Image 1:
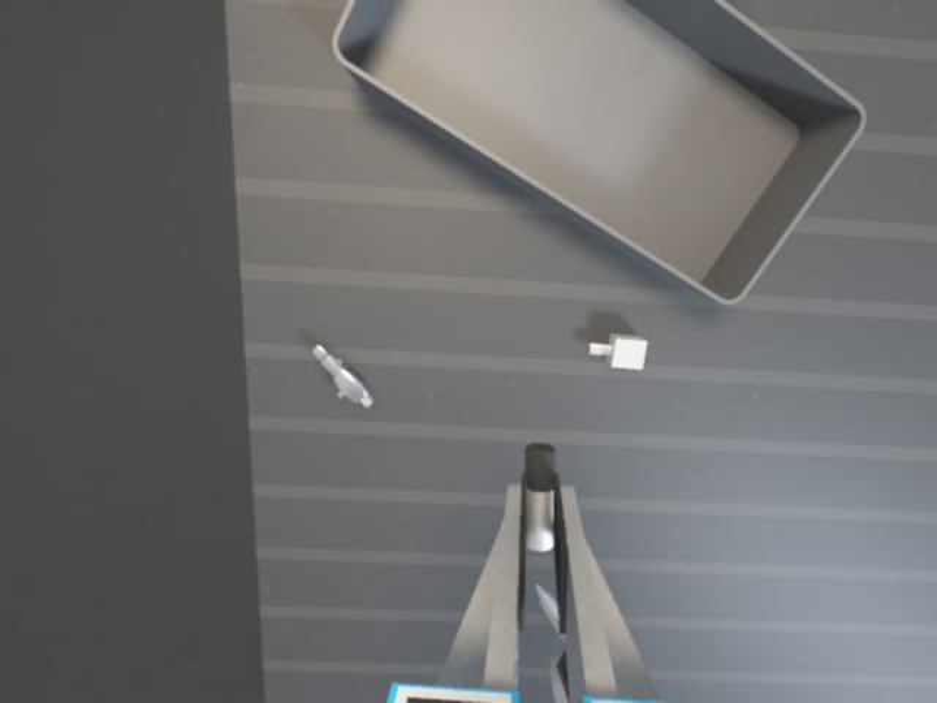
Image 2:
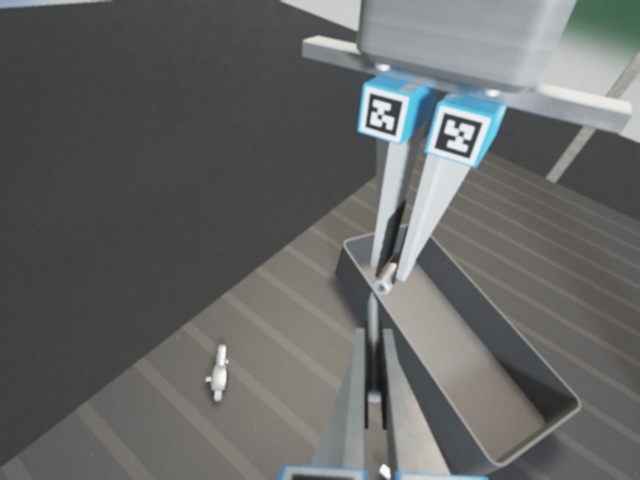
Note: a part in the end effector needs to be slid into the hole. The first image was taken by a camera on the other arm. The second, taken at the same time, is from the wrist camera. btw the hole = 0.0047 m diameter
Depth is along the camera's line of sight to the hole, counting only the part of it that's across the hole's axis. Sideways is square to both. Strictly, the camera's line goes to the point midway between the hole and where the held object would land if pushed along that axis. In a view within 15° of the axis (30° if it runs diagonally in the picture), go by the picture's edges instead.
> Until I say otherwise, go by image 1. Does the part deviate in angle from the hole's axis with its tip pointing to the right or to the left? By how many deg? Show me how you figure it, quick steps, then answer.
Tip at (536, 584)
10 mm back along its center line: (552, 610)
If it were straight, that would be at (536, 617)
The difference has a component of 16.2 px to the right
At about 3.58 px/mm, that's 16.2 / 3.58 = 4.5 mm
Its rear end leans asin(4.5 / 10) = 27° that way, so its tip points to the left
Answer: Left, 27°
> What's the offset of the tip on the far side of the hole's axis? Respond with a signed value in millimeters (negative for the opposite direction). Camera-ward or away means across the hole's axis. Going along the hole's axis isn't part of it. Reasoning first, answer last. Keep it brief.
Image 1: tip at (536, 584), hole at (539, 544)
Image 2: tip at (372, 291), hole at (379, 288)
Let g be the gap along the axis, d the offset away from image 1's camera, and s the offset to the right in image 1
s ≈ -0.6 mm
In image 1 it looks 10.5 mm out along the axis: 0.88 g - 0.48 d = 10.5
In image 2 it looks 3.4 mm out along the axis: 0.68 g + 0.71 d - 0.2 s = 3.4
Solving: g = 9.5 mm, d = -4.5 mm
Answer: -4.5
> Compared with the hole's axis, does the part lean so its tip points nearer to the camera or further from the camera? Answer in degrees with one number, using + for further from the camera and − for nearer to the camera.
-11
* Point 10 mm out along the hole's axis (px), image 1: (538, 576)
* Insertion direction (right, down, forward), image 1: [0.00, -0.99, -0.14]
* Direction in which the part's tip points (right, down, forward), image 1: [-0.47, -0.85, -0.25]
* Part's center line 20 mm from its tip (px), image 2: (372, 330)
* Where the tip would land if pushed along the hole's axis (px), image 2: (380, 280)
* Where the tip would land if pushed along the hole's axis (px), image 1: (536, 552)
